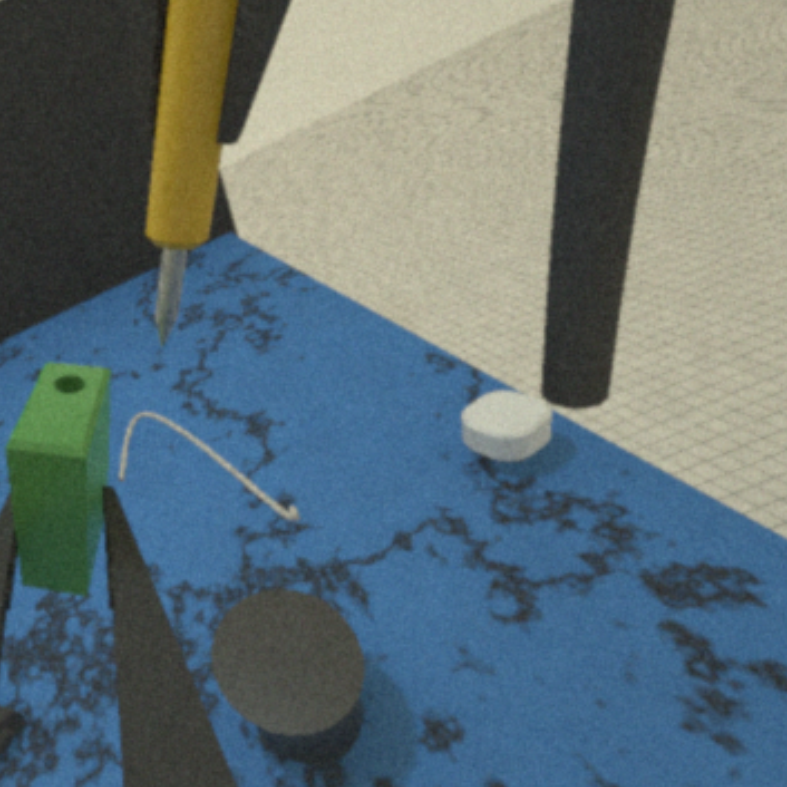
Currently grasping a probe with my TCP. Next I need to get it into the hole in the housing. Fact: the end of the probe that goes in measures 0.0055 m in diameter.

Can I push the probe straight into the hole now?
No. Tilt the probe's tail end 3 deg to the left and 4 deg nearer to the camera, pivoting on its tip. Move the probe 23 mm to the left and 11 mm nearer to the camera. Then slide it straight in.
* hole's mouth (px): [69, 384]
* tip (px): [162, 346]
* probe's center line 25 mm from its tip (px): [175, 247]
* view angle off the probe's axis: 64 deg
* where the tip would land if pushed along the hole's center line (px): [160, 363]
